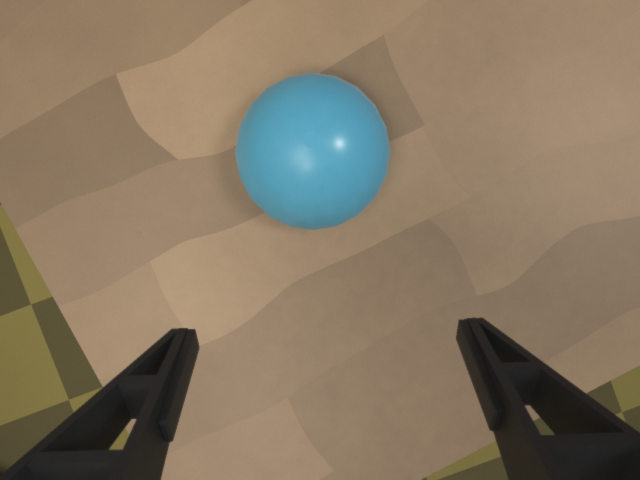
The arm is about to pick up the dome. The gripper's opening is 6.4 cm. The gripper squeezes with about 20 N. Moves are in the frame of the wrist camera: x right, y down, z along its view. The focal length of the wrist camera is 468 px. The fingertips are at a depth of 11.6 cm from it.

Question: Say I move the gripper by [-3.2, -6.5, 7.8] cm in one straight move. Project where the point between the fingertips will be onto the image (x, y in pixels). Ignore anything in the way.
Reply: [245, 139]

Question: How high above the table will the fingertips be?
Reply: 2.3 cm

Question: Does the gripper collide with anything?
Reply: Yes.
